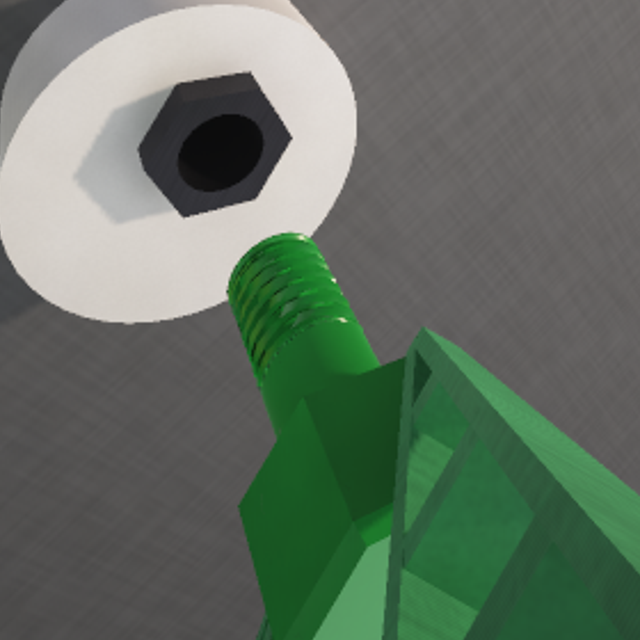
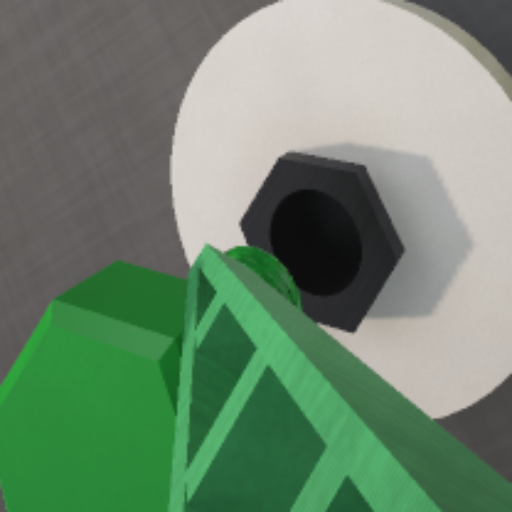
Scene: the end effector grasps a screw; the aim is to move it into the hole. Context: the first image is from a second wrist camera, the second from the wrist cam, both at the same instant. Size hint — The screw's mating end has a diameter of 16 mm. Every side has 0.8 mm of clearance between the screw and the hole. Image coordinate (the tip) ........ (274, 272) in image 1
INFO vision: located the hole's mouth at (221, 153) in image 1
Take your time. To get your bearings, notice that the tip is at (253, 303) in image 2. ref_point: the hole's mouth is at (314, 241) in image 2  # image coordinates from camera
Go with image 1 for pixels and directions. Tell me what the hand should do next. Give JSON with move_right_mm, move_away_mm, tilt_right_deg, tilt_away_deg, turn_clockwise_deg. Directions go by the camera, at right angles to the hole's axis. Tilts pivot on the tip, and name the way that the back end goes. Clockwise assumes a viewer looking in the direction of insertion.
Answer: {"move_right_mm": 0.0, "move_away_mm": 0.0, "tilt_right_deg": 0, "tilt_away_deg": 0, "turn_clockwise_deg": 0}
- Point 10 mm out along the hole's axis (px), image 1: (235, 183)
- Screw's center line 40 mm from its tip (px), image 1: (386, 531)
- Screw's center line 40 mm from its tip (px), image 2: (123, 438)
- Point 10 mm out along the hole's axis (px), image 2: (299, 257)
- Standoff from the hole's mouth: 33.5 mm
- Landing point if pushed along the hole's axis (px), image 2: (314, 241)
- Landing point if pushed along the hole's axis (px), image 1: (221, 153)
